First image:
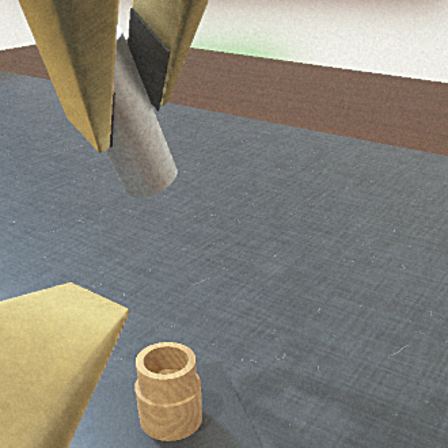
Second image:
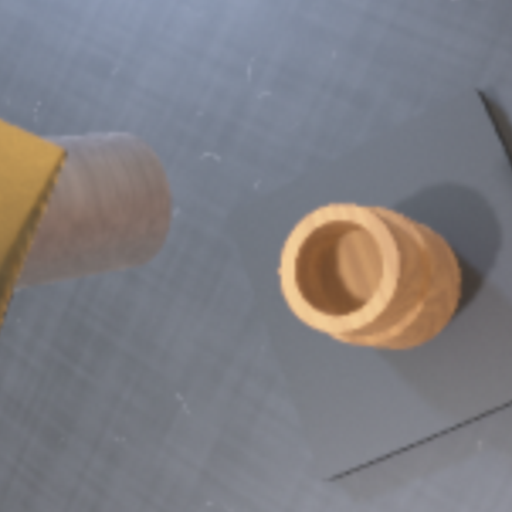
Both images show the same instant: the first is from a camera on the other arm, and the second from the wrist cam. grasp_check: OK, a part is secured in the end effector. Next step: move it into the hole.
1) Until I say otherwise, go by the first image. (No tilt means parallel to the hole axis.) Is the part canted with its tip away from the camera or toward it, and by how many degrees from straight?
Tip away from the camera, 11°
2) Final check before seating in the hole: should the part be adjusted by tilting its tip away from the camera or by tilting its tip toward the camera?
It should be adjusted by tilting its tip 11° toward the camera.
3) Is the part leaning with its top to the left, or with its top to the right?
Top to the left
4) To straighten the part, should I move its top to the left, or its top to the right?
Top to the right
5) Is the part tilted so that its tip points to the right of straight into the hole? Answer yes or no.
yes
